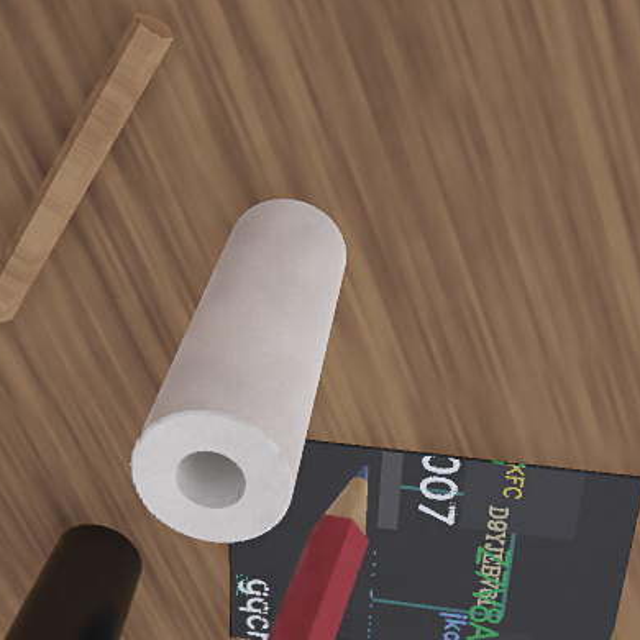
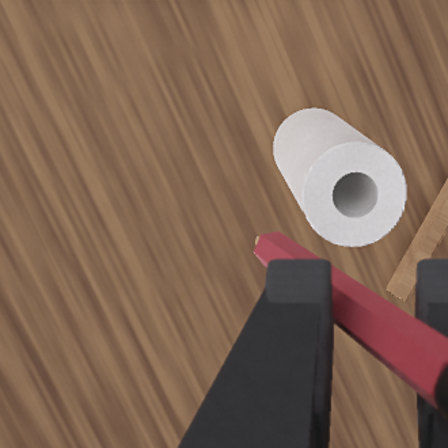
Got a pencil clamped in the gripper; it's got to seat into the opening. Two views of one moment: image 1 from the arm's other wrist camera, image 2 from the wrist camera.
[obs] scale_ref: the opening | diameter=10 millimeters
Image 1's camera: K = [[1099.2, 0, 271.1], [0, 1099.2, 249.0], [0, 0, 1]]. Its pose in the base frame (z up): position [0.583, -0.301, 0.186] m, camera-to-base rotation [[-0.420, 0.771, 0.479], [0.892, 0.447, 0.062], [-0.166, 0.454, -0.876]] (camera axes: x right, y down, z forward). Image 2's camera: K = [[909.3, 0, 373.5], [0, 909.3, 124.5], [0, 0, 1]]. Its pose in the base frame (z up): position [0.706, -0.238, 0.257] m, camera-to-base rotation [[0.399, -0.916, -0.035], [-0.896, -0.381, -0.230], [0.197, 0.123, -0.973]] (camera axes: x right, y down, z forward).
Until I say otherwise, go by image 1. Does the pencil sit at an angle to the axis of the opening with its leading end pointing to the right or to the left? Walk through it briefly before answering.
Leading end at [365, 467]
20 mm back along its center line: [322, 581]
If it were straight, that would be at [349, 577]
The difference has a component of 24.7 px to the left
At about 8.79 px/mm, that's 24.7 / 8.79 = 2.8 mm
Its tail end leans asin(2.8 / 20) = 8° that way, so its leading end points to the right
Final answer: Right
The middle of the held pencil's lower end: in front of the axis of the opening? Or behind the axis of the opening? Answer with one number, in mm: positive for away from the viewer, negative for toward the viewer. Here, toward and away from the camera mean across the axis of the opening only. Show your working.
Image 1: leading end at [365, 467], opening at [210, 480]
Image 2: leading end at [257, 238], opening at [355, 195]
Let g be the gap along the axis, d the offset away from image 1's camera, and s the offset to the right in image 1
s ≈ 19.7 mm
In image 1 it looks -7.9 mm out along the axis: 0.66 g + 0.75 d - 0.07 s = -7.9
In image 2 it looks -7.0 mm out along the axis: 0.27 g - 0.62 d - 0.74 s = -7.0
Solving: g = 2.7 mm, d = -11.1 mm
Final answer: -11.1
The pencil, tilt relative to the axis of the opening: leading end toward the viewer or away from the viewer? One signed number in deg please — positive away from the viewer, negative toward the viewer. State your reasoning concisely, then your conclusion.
Leading end at [365, 467]
20 mm back along its center line: [322, 581]
If it were straight, that would be at [349, 577]
The difference has a component of 12.4 px away from the viewer
At about 6.5 px/mm, that's 12.4 / 6.5 = 1.9 mm
Its tail end leans asin(1.9 / 20) = 5° that way, so its leading end points toward the viewer
Final answer: -5
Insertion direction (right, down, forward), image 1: [0.17, -0.45, 0.88]
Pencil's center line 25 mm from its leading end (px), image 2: [288, 260]
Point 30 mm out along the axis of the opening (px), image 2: [384, 227]
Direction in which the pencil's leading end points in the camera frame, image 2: [-0.35, -0.05, 0.94]
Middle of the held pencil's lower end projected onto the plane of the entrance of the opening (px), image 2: [256, 234]
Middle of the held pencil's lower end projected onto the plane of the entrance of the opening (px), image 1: [367, 454]
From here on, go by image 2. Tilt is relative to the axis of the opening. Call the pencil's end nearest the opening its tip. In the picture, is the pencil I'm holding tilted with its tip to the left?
Yes
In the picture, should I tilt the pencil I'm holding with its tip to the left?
No
